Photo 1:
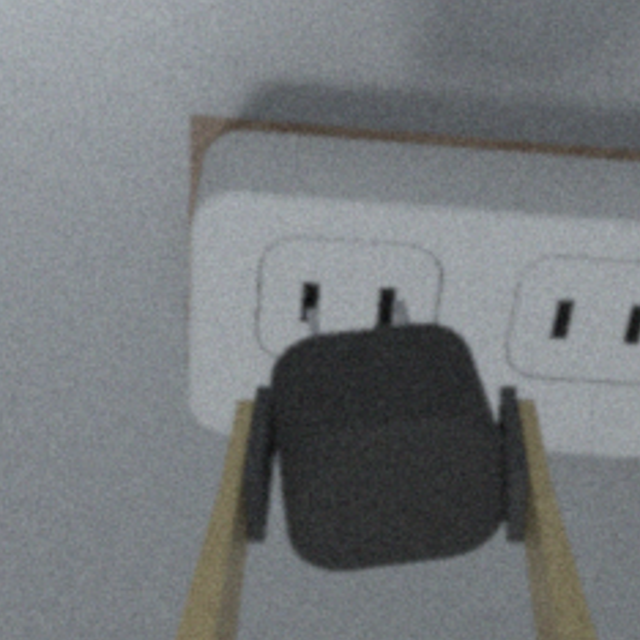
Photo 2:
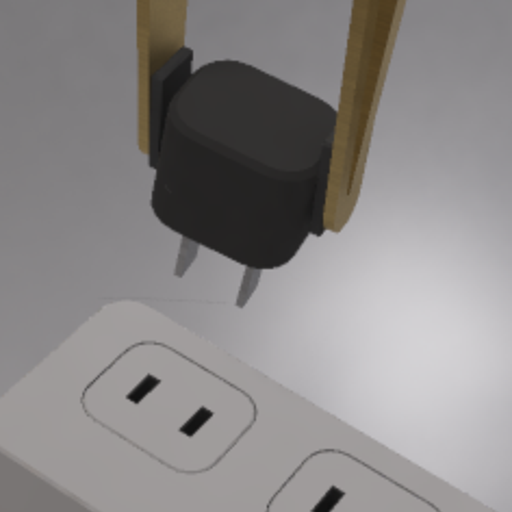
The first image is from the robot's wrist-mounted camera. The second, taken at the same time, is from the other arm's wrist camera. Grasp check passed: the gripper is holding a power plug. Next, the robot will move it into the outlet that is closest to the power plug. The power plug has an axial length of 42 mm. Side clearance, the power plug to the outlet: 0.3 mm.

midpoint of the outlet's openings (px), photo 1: [348, 305]
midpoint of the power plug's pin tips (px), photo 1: [356, 321]
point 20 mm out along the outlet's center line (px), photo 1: [350, 370]
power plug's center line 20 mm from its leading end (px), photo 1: [374, 399]
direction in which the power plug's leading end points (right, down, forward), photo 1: [-0.14, -0.58, 0.80]
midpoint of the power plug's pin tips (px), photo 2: [215, 282]
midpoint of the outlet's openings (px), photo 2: [169, 405]
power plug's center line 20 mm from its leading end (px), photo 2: [234, 207]
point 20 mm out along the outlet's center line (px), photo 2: [177, 335]
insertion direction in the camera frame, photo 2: [-0.13, 0.65, 0.75]
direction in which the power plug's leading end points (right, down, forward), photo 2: [-0.20, 0.60, 0.77]
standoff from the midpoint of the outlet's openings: 24.6 mm
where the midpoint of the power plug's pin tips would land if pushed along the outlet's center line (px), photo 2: [203, 369]
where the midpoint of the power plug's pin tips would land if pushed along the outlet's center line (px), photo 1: [352, 243]

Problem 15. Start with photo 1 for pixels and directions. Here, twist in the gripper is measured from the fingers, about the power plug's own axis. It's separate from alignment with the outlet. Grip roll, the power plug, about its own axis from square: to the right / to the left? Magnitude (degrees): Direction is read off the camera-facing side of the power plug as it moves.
3° left

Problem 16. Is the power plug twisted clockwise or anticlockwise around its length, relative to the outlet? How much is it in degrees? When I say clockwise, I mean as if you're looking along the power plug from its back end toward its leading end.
9° anticlockwise

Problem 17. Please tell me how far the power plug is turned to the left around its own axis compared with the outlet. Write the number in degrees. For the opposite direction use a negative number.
9

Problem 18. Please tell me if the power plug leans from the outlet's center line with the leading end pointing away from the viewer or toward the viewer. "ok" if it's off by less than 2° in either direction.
ok

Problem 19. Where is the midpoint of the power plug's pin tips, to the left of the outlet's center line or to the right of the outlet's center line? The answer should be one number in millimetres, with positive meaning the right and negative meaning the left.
1.1

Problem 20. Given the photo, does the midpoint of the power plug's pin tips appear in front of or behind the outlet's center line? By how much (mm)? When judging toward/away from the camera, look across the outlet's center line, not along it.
11.4 mm in front

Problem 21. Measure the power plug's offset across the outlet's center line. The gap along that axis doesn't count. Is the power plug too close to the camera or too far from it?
Too close

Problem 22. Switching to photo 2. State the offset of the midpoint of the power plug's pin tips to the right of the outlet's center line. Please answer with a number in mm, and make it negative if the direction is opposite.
5.6

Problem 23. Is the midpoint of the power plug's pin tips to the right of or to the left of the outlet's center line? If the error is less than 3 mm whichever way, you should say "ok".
right

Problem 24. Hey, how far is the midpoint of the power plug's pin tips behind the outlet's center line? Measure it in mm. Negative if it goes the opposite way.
10.1
